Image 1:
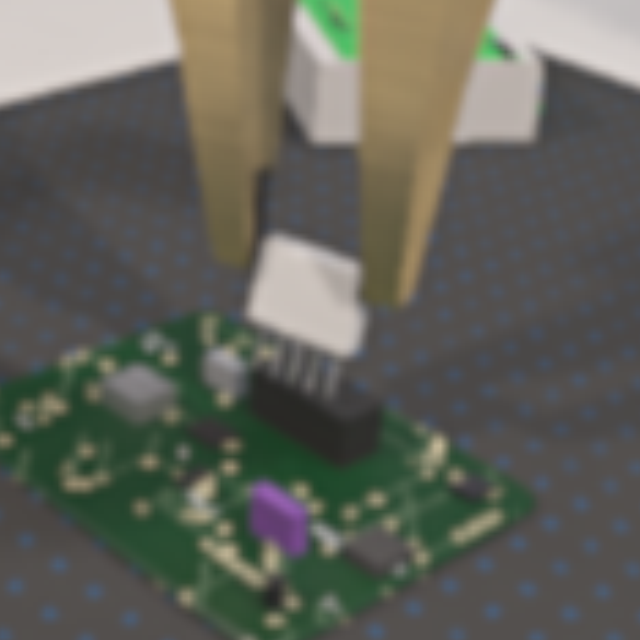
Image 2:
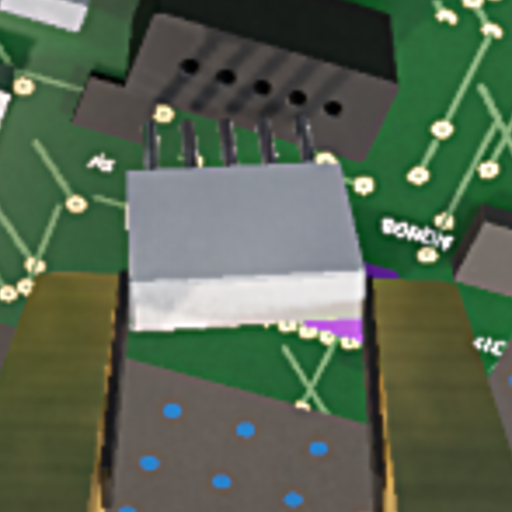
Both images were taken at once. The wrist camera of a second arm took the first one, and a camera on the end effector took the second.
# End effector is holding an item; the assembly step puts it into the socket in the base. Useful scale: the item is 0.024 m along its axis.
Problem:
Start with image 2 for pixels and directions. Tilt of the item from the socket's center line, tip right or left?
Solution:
left
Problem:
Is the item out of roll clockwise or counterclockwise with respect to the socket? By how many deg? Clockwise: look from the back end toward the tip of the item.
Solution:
counterclockwise, 18.9°
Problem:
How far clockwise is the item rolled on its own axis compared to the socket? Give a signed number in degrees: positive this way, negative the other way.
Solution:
-18.9
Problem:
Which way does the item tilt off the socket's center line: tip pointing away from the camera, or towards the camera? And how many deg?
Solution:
away, 6.7°
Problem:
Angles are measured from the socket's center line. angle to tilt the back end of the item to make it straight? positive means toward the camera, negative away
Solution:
-6.7°
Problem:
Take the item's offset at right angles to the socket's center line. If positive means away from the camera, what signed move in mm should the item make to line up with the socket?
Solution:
-3.3 mm
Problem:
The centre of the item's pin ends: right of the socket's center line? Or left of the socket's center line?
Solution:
left
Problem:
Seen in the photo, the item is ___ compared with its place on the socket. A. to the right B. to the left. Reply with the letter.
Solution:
B
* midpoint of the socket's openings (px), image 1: (317, 382)
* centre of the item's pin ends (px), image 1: (291, 380)
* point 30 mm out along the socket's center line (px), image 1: (329, 224)
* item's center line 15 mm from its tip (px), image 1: (309, 302)
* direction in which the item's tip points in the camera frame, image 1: [-0.21, 0.89, 0.40]
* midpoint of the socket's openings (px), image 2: (261, 88)
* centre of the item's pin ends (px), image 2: (225, 124)
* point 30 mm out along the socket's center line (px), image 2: (260, 358)
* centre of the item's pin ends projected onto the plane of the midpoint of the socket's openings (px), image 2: (225, 117)
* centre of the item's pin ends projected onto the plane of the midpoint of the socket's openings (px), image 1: (291, 385)
